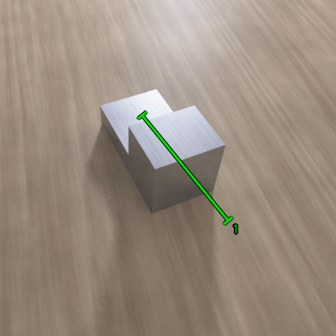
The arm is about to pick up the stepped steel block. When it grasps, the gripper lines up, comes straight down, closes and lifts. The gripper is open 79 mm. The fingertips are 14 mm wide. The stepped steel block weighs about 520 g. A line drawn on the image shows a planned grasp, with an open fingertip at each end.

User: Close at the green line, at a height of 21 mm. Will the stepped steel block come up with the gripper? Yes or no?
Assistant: Yes
